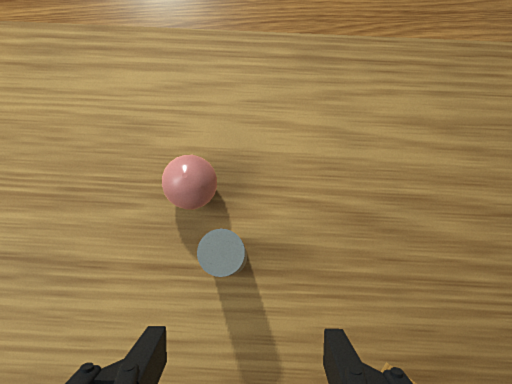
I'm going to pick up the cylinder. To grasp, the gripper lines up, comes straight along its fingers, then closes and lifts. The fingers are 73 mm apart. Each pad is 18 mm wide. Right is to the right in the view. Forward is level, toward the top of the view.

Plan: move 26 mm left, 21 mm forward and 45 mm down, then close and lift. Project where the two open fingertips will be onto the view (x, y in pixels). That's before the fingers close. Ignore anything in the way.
(141, 292) and (265, 294)

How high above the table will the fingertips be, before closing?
20 mm

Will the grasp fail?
Yes
